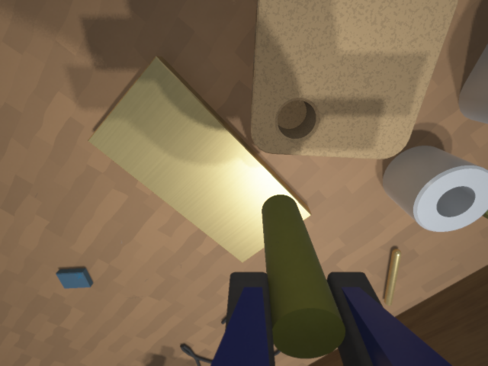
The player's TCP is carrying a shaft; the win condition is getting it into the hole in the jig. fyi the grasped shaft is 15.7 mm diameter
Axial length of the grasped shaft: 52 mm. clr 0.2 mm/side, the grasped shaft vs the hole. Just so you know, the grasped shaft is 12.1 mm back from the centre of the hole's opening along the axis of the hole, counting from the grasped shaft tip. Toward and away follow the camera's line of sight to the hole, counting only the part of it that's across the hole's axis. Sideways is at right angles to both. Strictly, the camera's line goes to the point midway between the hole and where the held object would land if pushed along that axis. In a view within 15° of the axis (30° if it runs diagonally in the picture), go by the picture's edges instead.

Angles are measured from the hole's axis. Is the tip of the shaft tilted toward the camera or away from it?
away
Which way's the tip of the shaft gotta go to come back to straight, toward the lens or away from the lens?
Toward
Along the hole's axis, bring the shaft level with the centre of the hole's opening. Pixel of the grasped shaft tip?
(276, 196)
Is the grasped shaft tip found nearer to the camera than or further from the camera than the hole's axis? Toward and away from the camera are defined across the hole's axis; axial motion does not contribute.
Further
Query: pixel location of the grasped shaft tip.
(279, 210)
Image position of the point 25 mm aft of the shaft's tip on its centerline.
(288, 250)
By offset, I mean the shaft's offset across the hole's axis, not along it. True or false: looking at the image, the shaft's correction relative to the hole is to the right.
True
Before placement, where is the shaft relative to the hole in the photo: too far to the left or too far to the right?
It's too far to the left.
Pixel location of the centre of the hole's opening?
(297, 120)
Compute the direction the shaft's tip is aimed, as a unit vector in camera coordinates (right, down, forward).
[0.01, -0.34, 0.94]
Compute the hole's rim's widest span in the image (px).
41
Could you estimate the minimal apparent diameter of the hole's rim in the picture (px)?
37
